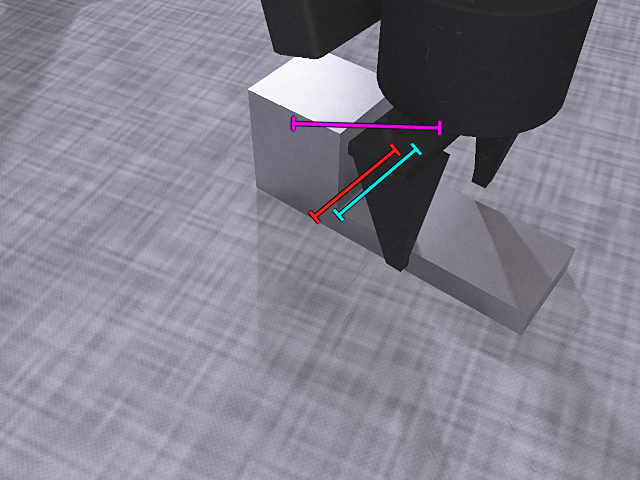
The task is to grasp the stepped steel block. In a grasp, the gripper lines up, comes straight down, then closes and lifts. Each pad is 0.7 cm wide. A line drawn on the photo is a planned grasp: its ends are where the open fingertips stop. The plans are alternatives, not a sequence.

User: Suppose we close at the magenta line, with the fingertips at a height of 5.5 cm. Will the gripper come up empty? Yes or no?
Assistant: Yes

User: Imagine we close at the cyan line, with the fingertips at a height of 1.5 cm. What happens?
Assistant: It's held firmly, and lifts cleanly.
